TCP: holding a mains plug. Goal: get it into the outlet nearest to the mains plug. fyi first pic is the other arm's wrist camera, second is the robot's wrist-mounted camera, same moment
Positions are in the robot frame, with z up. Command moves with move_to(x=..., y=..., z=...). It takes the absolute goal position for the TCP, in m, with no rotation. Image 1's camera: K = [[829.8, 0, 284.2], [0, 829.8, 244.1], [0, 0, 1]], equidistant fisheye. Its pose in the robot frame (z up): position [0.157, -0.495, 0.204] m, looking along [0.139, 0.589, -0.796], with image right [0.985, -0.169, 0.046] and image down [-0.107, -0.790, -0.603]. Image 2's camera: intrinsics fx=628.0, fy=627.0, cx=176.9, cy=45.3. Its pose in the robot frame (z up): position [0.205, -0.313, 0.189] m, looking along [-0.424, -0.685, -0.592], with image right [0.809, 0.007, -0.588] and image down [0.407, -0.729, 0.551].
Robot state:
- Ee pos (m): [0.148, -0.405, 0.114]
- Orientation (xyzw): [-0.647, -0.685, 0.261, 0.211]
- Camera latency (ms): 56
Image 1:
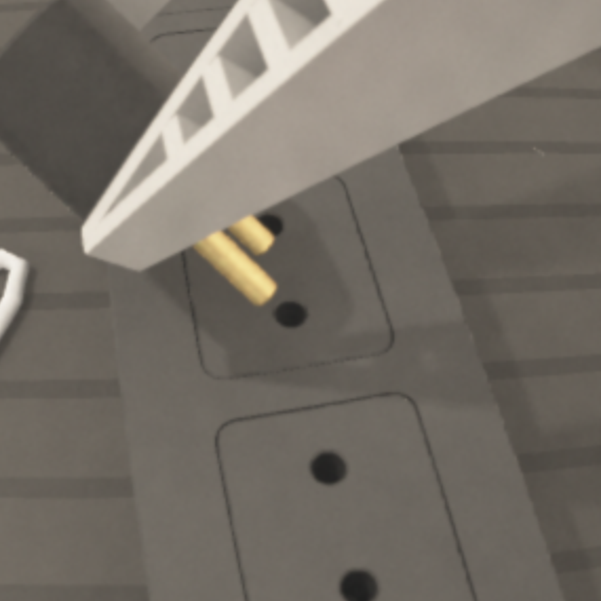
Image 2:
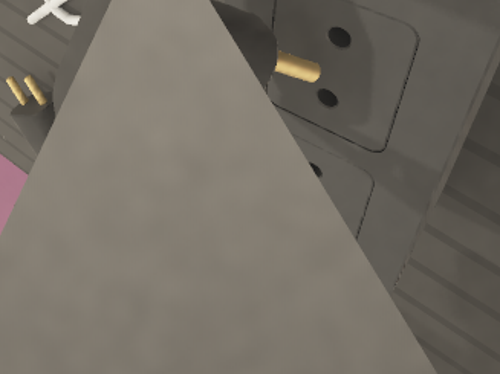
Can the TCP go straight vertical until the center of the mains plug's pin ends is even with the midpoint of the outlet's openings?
move_to(x=0.148, y=-0.405, z=0.105)
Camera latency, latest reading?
56 ms
